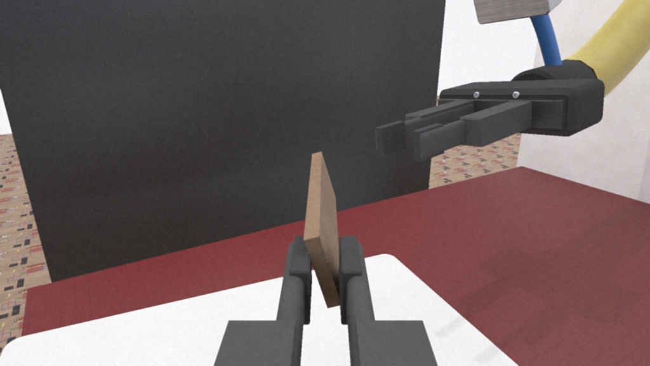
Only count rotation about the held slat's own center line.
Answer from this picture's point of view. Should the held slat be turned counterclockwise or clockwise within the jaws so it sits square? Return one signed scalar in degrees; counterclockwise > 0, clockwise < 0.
-16
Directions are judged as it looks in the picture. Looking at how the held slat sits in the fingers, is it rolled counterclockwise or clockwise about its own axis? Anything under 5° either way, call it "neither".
counterclockwise
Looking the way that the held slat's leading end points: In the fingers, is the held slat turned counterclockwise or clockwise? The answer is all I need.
counterclockwise
